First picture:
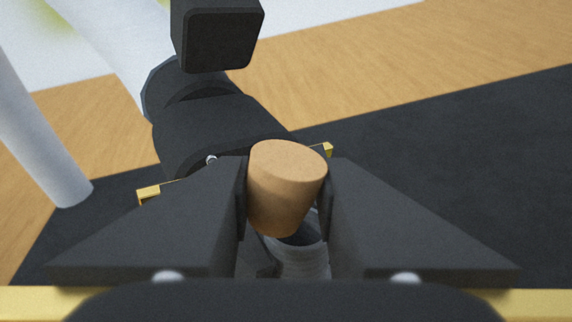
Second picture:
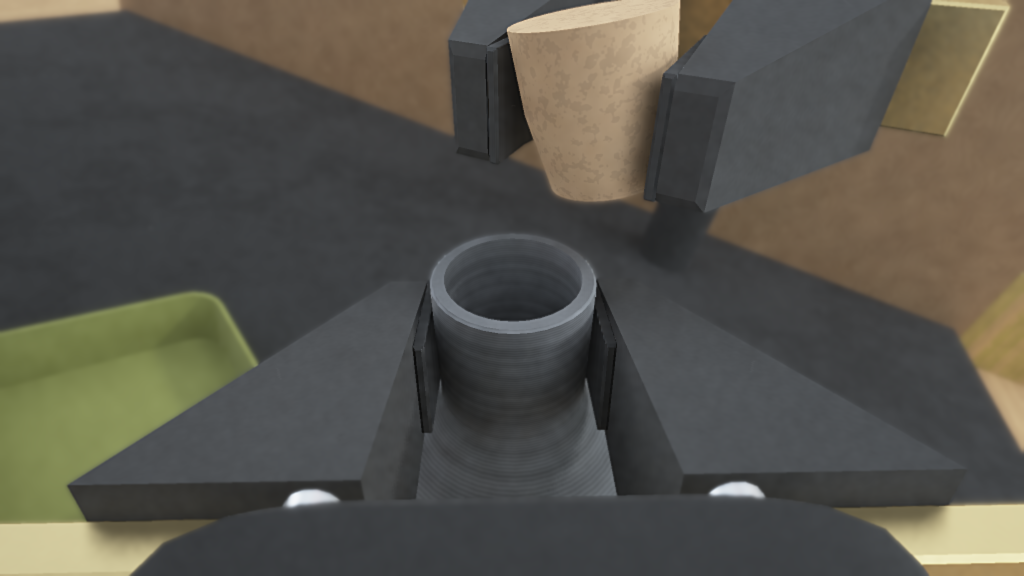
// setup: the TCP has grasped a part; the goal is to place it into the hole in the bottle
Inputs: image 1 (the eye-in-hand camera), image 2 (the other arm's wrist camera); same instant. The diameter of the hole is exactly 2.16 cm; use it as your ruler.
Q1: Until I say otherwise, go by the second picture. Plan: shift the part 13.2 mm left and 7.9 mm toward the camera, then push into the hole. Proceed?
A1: Not yet. Tilt the part's rear end 10.1 deg right and 5.4 deg toward the camera, pivoting on its leading end. Then make that move, and slide it straight in.
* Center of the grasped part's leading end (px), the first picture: [273, 219]
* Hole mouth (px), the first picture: [298, 225]
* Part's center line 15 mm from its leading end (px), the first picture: [283, 180]
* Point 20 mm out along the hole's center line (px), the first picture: [300, 180]
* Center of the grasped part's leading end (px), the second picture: [605, 179]
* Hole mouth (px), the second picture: [513, 276]
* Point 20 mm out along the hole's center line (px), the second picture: [513, 156]
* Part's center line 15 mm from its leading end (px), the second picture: [596, 76]
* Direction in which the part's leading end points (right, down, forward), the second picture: [0.17, 0.84, 0.51]
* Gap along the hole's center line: 13.4 mm
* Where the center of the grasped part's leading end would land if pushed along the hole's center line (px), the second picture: [596, 252]
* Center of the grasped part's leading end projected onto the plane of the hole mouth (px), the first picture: [273, 249]
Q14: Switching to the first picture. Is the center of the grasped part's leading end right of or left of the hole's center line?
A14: Left
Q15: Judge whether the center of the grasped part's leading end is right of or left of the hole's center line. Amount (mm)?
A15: Left, 8.6 mm
